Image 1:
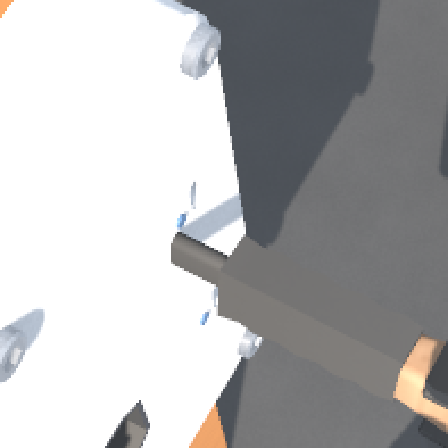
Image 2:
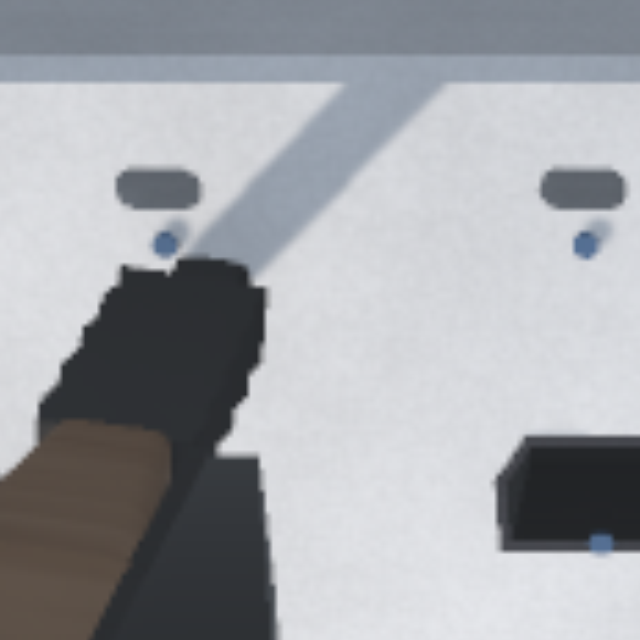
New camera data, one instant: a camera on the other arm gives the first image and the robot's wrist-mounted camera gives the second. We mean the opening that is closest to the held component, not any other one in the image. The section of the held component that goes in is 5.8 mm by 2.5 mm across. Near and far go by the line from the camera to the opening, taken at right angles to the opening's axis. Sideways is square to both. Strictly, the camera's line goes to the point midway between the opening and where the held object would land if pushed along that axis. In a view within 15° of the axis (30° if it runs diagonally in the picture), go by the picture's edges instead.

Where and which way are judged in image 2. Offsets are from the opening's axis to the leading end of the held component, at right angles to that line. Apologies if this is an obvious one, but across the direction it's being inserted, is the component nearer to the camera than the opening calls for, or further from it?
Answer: further

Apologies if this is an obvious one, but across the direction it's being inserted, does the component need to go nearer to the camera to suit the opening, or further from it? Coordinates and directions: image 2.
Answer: nearer

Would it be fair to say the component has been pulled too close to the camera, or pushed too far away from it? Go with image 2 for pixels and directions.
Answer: pushed

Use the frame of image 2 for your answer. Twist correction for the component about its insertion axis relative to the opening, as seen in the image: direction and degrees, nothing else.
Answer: counterclockwise 10°

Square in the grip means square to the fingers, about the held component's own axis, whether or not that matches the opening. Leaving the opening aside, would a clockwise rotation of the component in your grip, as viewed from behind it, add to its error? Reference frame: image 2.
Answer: Yes

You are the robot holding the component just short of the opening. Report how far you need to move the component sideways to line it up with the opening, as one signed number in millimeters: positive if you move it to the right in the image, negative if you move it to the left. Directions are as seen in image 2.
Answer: -7 mm
